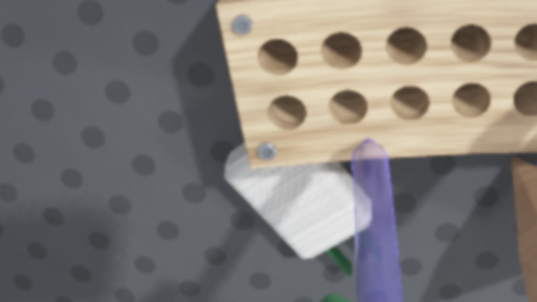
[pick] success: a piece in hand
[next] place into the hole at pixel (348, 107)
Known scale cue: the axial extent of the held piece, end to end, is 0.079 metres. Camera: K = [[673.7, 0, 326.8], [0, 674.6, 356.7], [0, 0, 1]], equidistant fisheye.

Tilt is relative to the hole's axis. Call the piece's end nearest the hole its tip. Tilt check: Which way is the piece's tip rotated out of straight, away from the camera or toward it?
The tip is rotated 3° toward the camera.
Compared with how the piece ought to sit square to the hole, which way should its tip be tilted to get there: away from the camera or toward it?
Away from the camera
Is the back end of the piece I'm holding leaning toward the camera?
No.
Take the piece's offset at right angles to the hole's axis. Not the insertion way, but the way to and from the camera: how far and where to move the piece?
7.8 mm closer to the camera
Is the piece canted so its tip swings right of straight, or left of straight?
Left
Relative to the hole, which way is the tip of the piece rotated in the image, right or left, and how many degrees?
Left, 2 degrees
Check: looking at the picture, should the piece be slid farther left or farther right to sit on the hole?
Farther left
